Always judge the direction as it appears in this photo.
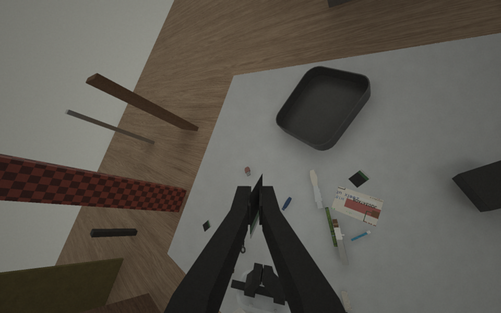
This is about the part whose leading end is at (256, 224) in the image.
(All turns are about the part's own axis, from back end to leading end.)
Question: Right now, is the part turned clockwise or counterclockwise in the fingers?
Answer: clockwise
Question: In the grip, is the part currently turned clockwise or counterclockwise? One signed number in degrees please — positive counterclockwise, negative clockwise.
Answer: -19
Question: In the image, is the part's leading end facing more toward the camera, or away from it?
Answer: away
